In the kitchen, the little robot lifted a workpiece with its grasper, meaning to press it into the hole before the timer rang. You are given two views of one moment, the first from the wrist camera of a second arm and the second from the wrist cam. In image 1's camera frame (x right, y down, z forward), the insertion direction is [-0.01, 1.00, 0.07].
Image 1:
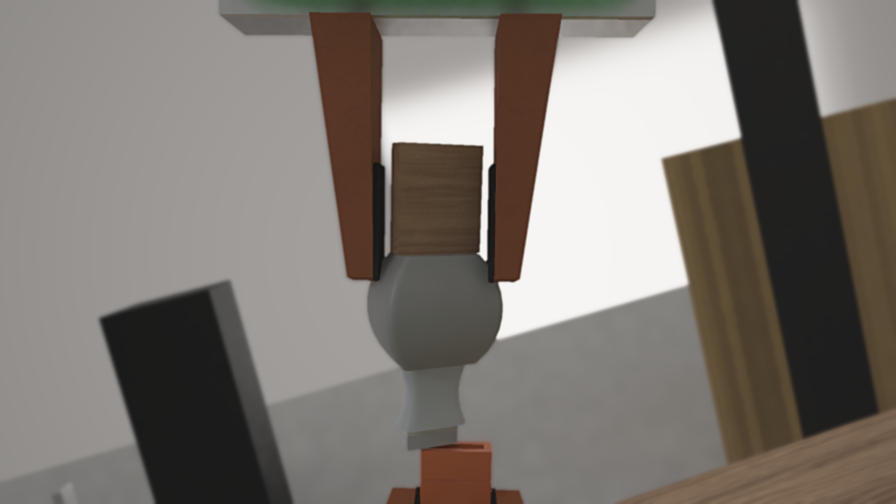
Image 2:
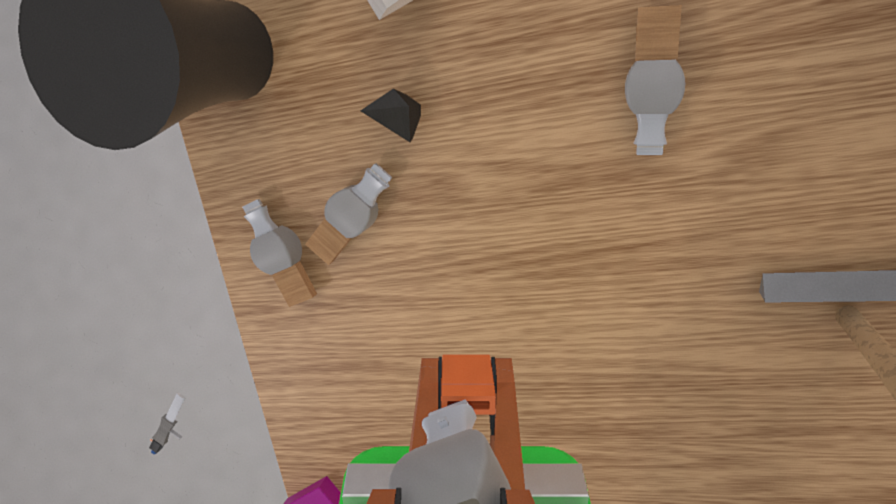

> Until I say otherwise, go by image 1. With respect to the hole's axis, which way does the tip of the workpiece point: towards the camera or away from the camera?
Away
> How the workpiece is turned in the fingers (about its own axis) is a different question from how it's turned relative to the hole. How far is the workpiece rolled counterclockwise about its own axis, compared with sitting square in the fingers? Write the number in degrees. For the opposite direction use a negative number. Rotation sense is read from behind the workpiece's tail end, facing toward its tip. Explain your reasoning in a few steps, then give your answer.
Across its tip, its midline runs from (406, 448) to (454, 441)
Square in the fingers, that would run from (405, 444) to (456, 445)
So it's rolled about 24° counterclockwise
=> 24
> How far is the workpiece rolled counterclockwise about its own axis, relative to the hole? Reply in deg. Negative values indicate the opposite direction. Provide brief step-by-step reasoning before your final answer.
Across its tip, its midline runs from (406, 448) to (454, 441)
Matched to the hole, that would run from (405, 444) to (456, 445)
So it's rolled about 24° counterclockwise
=> 24
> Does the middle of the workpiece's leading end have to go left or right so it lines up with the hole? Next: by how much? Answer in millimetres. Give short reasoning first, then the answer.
Tip at (430, 445), hole at (456, 446)
Gap along the axis ≈ 0.6 mm
Pushed straight in, it lands at (430, 447)
Its miss has a component of 25.5 px left
Scale that way ≈ 4.45 px/mm
Offset = 25.5 / 4.45 = 5.7 mm
=> 5.7 mm right
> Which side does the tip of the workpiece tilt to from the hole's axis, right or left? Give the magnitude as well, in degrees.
1 deg left
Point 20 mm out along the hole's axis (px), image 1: (457, 358)
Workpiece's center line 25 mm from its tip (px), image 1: (433, 336)
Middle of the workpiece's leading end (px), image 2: (448, 409)
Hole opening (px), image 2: (468, 405)
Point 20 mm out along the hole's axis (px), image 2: (470, 447)
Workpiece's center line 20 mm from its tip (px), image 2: (449, 455)
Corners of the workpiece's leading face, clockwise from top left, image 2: (429, 413), (465, 399), (468, 405), (432, 418)
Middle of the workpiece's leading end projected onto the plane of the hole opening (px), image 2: (448, 408)
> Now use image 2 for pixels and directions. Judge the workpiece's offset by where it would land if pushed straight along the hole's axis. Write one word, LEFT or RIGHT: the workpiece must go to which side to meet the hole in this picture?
RIGHT
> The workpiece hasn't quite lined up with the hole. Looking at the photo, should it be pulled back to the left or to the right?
It should be pulled back to the right.
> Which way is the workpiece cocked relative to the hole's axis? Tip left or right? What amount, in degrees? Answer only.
1 deg left
